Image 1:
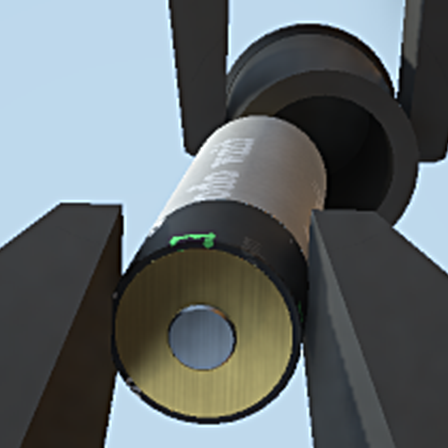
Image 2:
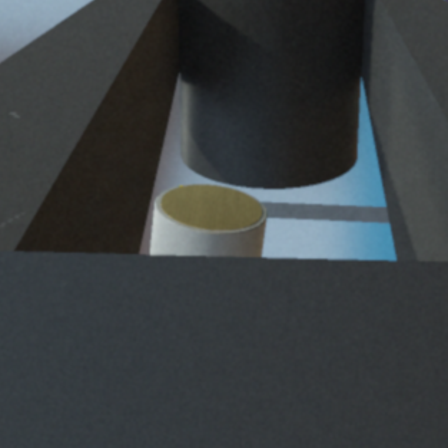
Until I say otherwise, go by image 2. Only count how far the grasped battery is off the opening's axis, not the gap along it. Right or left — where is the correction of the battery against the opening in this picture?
Right
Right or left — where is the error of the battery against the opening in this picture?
Left
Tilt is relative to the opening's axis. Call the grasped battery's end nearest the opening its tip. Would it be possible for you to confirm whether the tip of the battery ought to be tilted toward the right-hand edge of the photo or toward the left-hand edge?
It ought to be tilted toward the left-hand edge.
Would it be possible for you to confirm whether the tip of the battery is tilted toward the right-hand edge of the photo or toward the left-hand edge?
It is tilted toward the right-hand edge.
